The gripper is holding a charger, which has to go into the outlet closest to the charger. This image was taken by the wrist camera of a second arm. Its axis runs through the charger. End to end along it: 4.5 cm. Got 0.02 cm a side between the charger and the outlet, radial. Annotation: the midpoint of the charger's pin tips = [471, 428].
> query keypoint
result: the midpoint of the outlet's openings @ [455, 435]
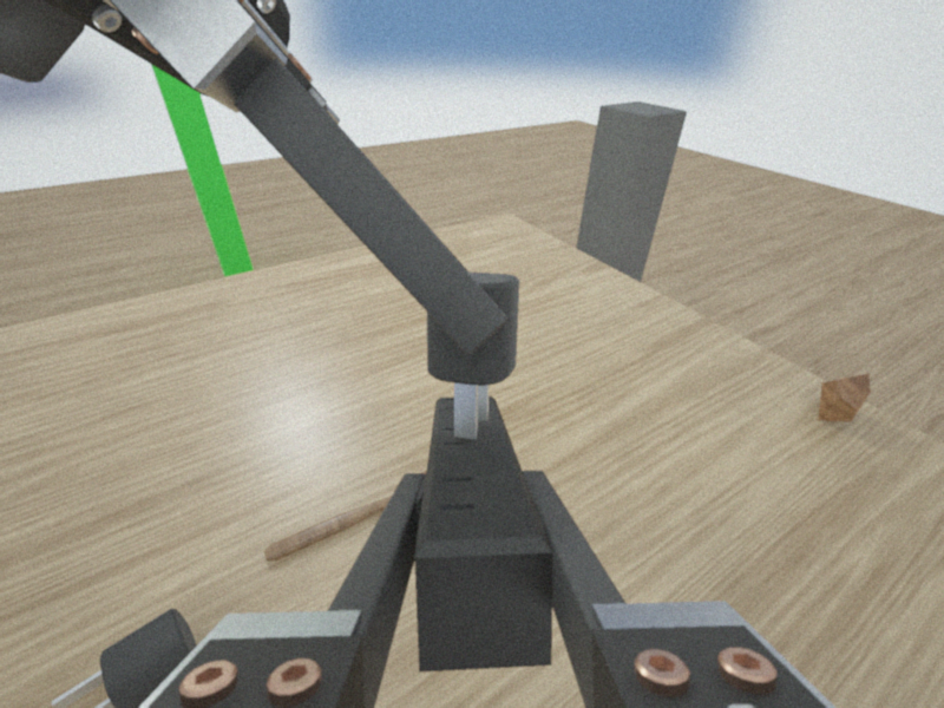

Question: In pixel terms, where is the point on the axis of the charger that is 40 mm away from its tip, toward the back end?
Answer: [473, 295]
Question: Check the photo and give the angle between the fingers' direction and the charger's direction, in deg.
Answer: 43°
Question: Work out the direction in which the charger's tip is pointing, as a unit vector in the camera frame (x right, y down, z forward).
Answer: [-0.01, 0.96, 0.28]
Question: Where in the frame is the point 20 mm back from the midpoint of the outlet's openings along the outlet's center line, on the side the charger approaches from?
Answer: [453, 368]
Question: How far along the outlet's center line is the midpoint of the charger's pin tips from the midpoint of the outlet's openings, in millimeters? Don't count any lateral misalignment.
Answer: 1.0 mm
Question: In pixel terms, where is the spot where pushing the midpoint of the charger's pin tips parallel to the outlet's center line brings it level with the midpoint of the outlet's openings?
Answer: [471, 432]
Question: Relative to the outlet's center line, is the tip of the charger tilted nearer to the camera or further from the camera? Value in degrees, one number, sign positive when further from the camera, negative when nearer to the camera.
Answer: 7
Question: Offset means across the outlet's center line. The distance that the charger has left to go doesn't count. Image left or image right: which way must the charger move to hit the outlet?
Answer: Image left
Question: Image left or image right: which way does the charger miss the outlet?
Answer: Image right
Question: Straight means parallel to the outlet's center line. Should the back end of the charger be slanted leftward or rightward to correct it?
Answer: It should be slanted leftward.
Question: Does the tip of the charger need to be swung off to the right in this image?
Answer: Yes.
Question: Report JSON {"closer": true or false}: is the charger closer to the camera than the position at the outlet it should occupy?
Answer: {"closer": false}
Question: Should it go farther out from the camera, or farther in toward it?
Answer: Farther in toward the camera, 3.1 mm.
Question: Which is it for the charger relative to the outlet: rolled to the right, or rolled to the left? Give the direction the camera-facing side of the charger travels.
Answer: Left
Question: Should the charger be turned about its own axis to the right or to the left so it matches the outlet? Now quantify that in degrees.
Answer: Right, 19°
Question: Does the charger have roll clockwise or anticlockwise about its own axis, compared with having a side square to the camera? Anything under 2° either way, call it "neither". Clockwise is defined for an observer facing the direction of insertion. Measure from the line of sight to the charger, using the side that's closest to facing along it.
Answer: Clockwise
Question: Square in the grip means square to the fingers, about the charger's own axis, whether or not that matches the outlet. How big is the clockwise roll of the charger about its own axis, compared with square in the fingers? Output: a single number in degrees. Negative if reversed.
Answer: 19
